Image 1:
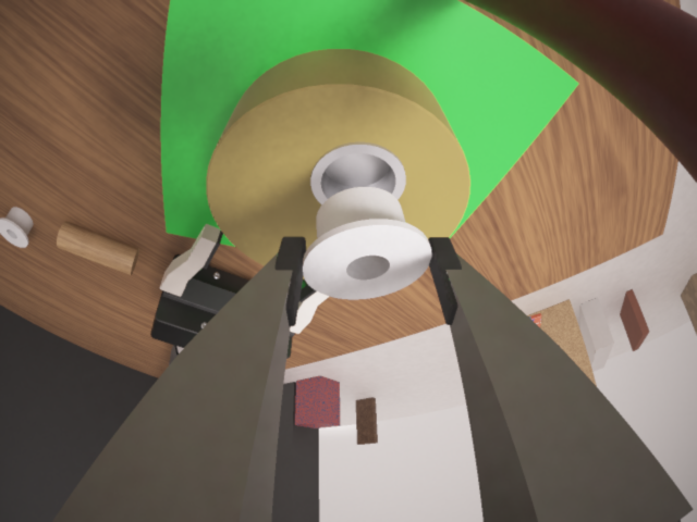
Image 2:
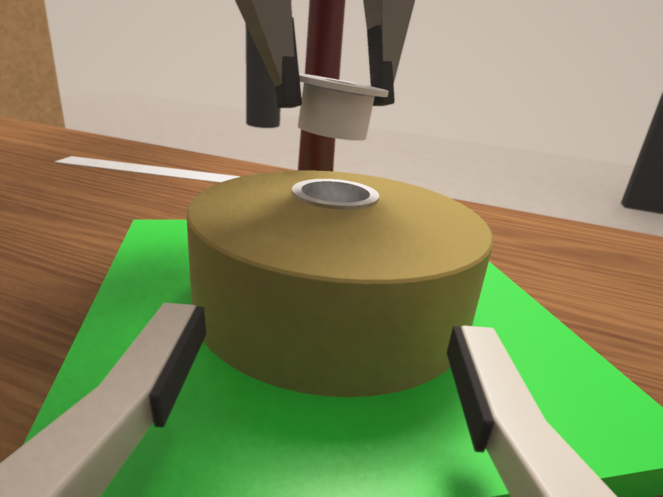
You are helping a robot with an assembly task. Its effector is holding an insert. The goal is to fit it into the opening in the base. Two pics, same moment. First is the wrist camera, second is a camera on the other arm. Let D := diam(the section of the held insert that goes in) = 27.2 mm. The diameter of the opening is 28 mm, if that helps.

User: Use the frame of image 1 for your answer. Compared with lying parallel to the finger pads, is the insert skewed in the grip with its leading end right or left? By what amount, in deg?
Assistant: 6 deg left
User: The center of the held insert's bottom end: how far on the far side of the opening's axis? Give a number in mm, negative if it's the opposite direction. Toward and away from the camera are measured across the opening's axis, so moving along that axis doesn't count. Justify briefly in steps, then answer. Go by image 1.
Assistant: Image 1: leading end at [359, 218], opening at [358, 183]
Image 2: leading end at [332, 132], opening at [335, 191]
Let g be the gap along the axis, d the offset away from image 1's camera, and s the offset to the right in image 1
s ≈ -0.6 mm
In image 1 it looks 11.0 mm out along the axis: 0.65 g + 0.76 d = 11.0
In image 2 it looks 22.7 mm out along the axis: 0.96 g - 0.23 d + 0.19 s = 22.7
Solving: g = 22.6 mm, d = -4.9 mm
Answer: -4.9
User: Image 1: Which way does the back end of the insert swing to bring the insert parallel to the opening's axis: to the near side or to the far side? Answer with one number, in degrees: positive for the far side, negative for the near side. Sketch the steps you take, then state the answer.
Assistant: If it were straight, the insert would be seen about 47° from end-on
It's seen about 49° from end-on
Its back end leans 49 - 47 = 2° to the far side, so its leading end points to the near side
Answer: -2
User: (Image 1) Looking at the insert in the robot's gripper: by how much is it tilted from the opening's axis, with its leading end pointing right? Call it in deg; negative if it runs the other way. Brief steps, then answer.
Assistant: Leading end at [359, 218]
10 mm back along its center line: [363, 243]
If it were straight, that would be at [360, 243]
The difference has a component of 3.0 px right
At about 3.39 px/mm, that's 3.0 / 3.39 = 0.9 mm
Its back end leans asin(0.9 / 10) = 5° that way, so its leading end points left
Answer: -5
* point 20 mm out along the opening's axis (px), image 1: [361, 222]
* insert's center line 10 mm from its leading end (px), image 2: [336, 105]
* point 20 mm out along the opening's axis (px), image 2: [340, 141]
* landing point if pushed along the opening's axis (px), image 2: [327, 187]
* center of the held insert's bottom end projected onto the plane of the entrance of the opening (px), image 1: [356, 173]
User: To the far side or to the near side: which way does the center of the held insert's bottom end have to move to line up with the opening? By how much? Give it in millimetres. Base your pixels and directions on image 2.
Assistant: 3.5 mm to the near side
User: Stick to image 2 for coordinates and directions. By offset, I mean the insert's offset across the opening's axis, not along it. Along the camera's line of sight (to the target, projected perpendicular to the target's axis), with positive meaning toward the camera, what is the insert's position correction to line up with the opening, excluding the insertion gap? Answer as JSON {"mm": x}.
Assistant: {"mm": 3.5}
